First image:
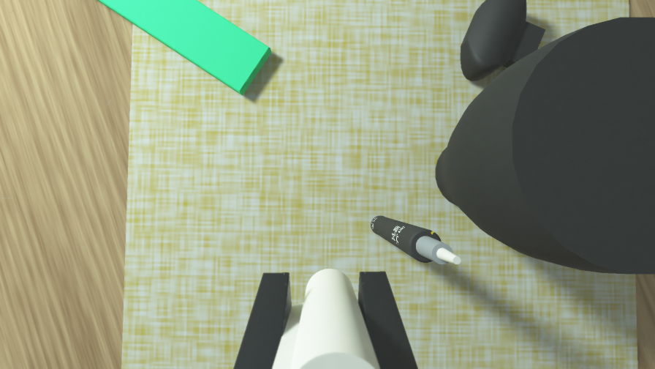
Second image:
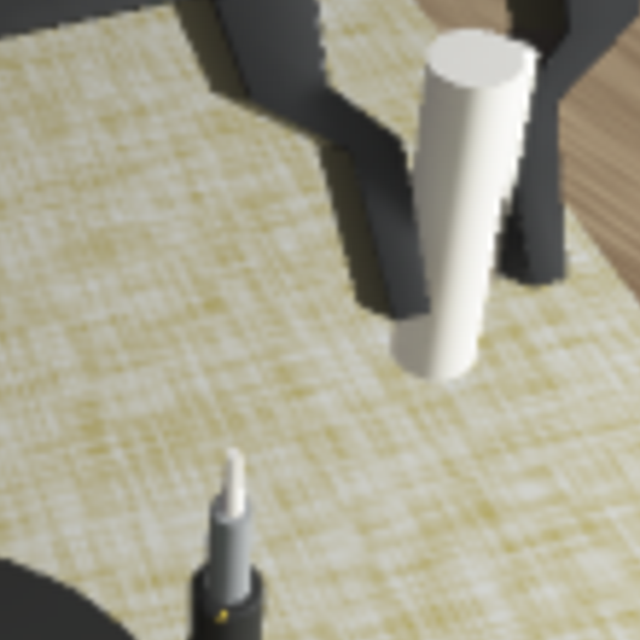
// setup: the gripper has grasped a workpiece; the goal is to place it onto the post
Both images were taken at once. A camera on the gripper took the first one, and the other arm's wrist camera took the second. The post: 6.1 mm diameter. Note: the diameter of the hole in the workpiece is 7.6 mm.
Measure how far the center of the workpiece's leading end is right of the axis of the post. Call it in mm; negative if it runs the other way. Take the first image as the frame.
-29.6

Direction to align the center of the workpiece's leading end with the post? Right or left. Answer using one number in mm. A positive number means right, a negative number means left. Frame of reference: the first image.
29.6

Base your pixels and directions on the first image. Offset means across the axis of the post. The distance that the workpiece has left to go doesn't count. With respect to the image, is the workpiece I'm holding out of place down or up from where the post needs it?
down

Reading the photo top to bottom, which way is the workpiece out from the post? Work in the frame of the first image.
Toward the bottom
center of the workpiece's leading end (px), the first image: [329, 292]
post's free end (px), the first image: [456, 260]
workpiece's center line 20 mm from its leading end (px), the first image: [331, 320]
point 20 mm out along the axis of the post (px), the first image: [495, 278]
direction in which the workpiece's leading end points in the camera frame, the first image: [0.00, 0.04, 1.00]
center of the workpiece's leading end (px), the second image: [431, 351]
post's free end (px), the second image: [234, 453]
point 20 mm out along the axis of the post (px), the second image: [240, 341]
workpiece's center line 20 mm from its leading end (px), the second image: [448, 238]
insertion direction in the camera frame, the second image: [0.05, 0.75, 0.66]
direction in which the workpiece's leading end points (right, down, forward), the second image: [0.05, 0.75, 0.66]
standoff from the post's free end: 1.7 mm
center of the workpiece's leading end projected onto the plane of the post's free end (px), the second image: [430, 360]
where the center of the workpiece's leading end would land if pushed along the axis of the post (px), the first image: [329, 290]

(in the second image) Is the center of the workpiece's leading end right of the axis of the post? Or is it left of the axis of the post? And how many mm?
right, 23.1 mm

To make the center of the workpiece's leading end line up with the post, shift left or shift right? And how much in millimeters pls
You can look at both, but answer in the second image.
left, 23.1 mm
